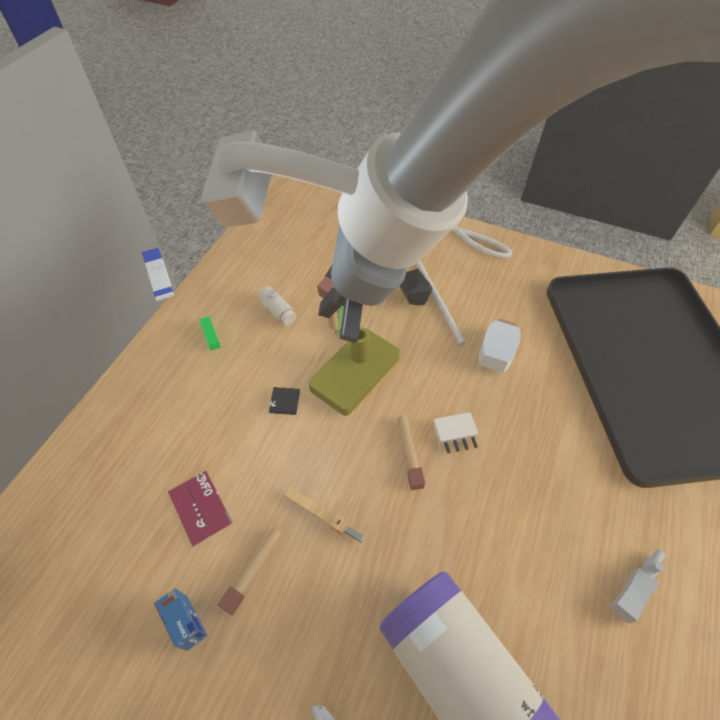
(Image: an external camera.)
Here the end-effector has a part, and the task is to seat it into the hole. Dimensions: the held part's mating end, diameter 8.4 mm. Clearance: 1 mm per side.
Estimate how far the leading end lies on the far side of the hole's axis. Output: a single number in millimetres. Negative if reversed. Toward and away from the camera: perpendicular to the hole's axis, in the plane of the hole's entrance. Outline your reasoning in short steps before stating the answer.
Leading end at x=333, y=324, hole at x=359, y=334
Gap along the axis ≈ 11.1 mm
Pushed straight in, it lands at x=333, y=332
Its miss has a component of 2.6 px farther from the camera
Scale that way ≈ 0.92 px/mm
Offset = 2.6 / 0.92 = 2.8 mm
So: 2.8

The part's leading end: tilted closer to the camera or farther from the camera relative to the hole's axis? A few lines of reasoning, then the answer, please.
Leading end at x=333, y=324
50 mm back along its center line: x=328, y=293
If it were straight, that would be at x=330, y=284
The difference has a component of 8.3 px closer to the camera
At about 0.97 px/mm, that's 8.3 / 0.97 = 8.6 mm
Its top leans asin(8.6 / 50) = 10° that way, so its leading end points farther from the camera
So: farther

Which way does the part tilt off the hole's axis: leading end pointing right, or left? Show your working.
Leading end at x=333, y=324
50 mm back along its center line: x=328, y=293
If it were straight, that would be at x=330, y=284
The difference has a component of 2.2 px left
At about 1.3 px/mm, that's 2.2 / 1.3 = 1.7 mm
Its top leans asin(1.7 / 50) = 2° that way, so its leading end points right
So: right
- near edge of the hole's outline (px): x=360, y=339
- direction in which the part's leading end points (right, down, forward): [0.02, 0.41, 0.91]
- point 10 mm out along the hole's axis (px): x=359, y=327
